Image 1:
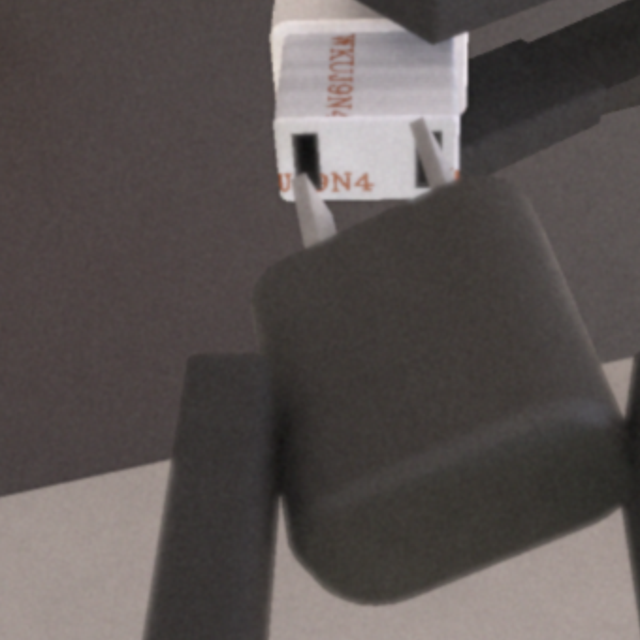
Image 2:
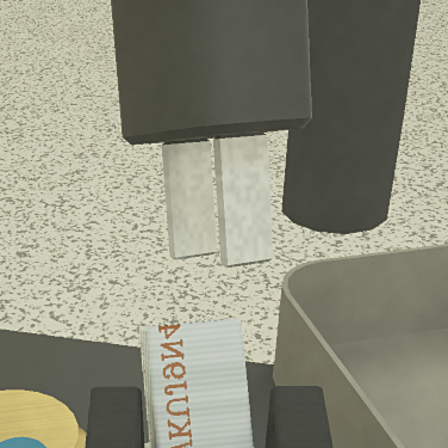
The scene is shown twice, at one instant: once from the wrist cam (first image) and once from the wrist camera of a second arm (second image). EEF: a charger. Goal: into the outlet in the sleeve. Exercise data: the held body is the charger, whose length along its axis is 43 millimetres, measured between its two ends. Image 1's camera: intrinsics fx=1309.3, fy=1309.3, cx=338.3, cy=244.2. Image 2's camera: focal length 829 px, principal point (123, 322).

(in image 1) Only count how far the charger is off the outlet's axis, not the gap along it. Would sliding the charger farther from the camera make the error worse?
No
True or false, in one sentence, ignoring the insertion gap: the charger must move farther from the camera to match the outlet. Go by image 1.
True, it must move farther from the camera.
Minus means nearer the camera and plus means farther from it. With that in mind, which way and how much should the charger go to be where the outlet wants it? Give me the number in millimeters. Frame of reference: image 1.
+5 mm
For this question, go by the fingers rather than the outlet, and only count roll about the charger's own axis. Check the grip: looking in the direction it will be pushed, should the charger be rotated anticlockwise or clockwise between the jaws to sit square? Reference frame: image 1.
It should be rotated clockwise between the jaws.
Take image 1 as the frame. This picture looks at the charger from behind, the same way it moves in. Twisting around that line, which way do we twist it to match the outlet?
Clockwise.
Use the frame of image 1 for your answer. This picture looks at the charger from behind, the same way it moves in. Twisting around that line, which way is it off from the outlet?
Counterclockwise.
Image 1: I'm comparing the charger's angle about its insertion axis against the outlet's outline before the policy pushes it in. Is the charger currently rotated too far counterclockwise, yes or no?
Yes.
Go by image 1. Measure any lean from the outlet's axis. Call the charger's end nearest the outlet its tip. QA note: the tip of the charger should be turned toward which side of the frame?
Right
